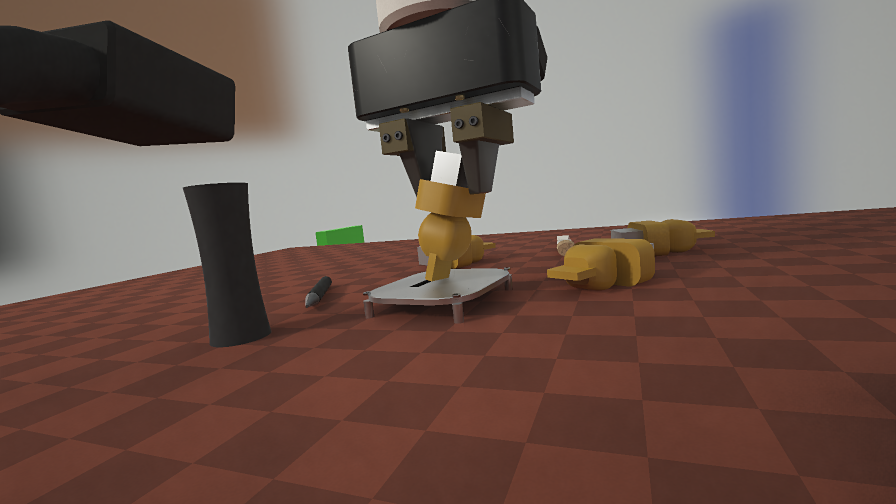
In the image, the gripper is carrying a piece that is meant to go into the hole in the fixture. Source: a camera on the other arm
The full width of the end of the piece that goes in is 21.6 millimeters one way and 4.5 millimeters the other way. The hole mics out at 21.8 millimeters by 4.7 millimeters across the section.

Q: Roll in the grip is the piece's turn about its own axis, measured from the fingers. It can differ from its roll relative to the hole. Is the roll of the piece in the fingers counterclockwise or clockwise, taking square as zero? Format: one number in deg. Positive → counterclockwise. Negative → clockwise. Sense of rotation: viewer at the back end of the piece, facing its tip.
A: 1

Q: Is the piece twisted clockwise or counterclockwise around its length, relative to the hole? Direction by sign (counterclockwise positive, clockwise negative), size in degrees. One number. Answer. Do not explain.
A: 1

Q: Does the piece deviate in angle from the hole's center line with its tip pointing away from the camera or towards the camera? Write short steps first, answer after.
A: If it were straight, the piece would be seen about 80° from end-on
It's seen about 78° from end-on
Its back end leans 80 - 78 = 2° towards the camera, so its tip points away from the camera
=> Away

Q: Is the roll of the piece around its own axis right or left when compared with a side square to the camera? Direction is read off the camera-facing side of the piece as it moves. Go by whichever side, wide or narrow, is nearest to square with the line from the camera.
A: Left

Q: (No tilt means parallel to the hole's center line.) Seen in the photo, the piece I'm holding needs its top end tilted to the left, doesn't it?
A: Yes

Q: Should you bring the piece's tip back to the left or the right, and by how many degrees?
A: The right, 16°

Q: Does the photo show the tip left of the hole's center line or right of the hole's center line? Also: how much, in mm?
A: Right, 7.9 mm

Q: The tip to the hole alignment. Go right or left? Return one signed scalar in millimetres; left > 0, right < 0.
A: 7.9

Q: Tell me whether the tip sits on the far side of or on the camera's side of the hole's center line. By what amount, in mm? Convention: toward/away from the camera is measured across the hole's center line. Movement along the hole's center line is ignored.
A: Unclear from this view: probably between 6.0 mm to the camera's side and 8.0 mm to the far side. I'd look again from closer, or from another side.

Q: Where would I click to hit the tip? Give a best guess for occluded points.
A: [437, 278]

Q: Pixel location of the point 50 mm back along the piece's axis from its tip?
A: [453, 194]

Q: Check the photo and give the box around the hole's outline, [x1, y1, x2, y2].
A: [410, 278, 436, 286]

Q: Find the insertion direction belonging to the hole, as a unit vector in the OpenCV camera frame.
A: [0.10, 0.99, 0.12]

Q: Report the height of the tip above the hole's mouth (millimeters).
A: 2.0 mm

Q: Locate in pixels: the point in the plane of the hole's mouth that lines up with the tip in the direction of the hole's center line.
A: [437, 281]

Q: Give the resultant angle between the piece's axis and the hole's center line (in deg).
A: 16 deg
